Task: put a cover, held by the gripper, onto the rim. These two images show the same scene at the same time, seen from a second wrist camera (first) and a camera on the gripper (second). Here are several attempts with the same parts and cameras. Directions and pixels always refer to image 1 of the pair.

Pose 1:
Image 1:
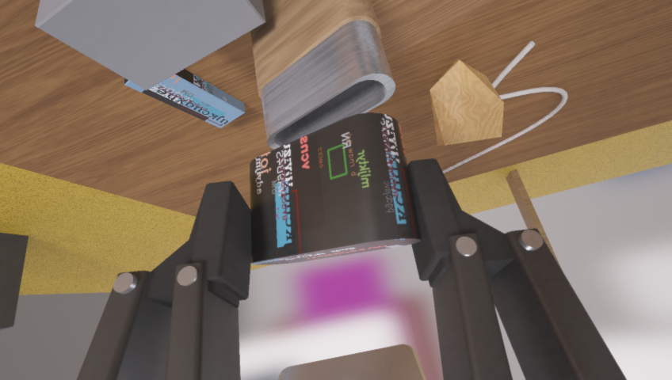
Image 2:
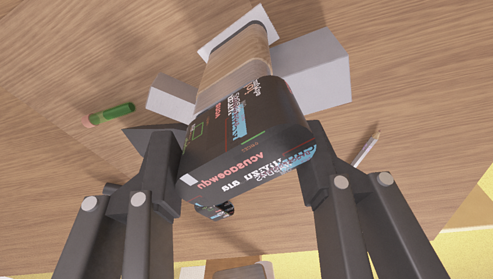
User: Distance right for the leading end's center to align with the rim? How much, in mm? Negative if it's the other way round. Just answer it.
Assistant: 4.7

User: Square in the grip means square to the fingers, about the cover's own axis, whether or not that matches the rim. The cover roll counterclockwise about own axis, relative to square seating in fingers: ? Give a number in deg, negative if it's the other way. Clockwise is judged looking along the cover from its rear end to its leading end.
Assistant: 32
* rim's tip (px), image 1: [326, 118]
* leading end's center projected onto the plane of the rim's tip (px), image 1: [314, 126]
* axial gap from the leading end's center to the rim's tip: 9.4 mm

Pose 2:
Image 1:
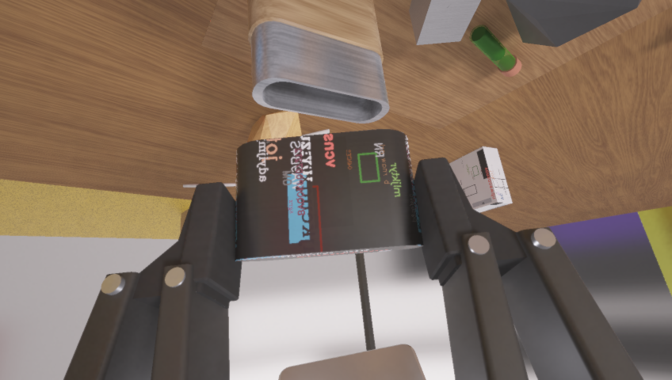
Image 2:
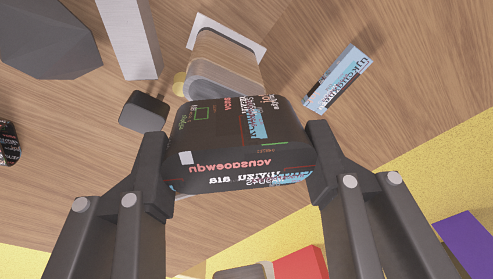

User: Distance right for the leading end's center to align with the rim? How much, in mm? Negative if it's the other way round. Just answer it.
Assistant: 2.8

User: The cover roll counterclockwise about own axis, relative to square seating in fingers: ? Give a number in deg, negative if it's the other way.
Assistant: 0
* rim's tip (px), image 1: [326, 104]
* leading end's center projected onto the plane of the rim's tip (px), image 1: [318, 106]
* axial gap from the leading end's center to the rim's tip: 16.3 mm

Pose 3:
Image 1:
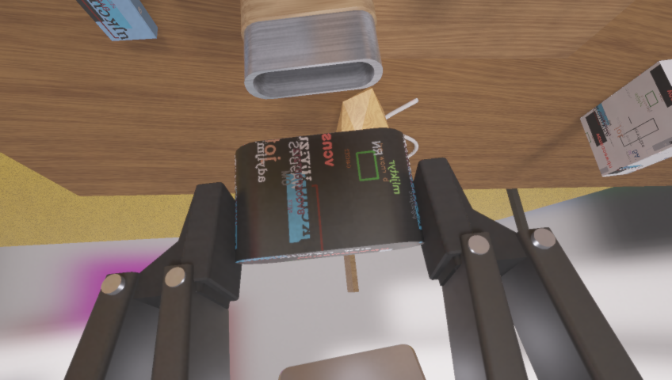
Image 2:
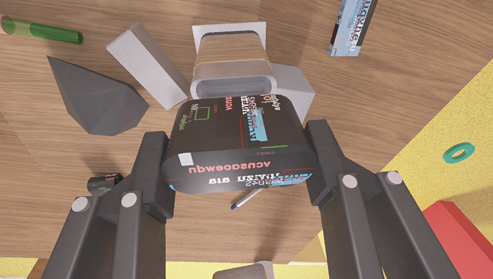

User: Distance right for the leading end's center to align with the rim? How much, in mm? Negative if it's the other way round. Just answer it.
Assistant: 0.0

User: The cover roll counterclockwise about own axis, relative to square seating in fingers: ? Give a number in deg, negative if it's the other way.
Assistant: 0
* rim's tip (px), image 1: [314, 80]
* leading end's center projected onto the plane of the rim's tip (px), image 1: [314, 80]
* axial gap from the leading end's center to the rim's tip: 27.6 mm

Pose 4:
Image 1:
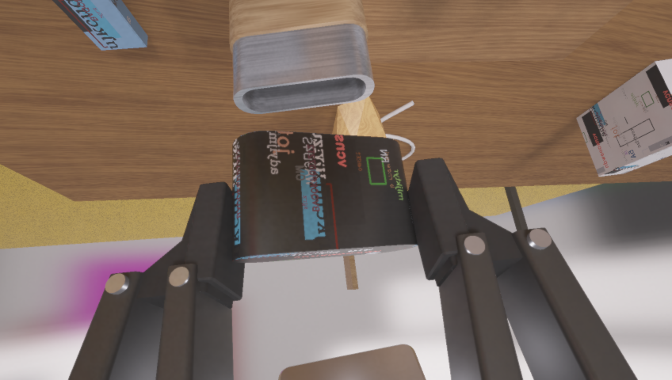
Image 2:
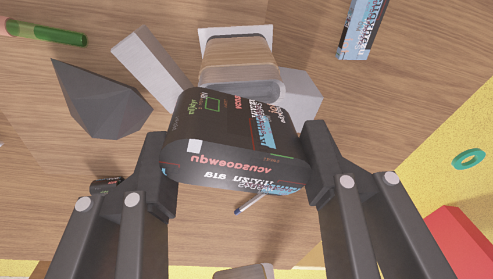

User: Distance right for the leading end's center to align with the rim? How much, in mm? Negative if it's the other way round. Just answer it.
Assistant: -3.6

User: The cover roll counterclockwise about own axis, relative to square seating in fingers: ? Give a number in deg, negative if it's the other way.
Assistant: -20
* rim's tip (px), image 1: [304, 95]
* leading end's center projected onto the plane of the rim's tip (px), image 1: [314, 94]
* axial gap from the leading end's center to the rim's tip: 21.6 mm
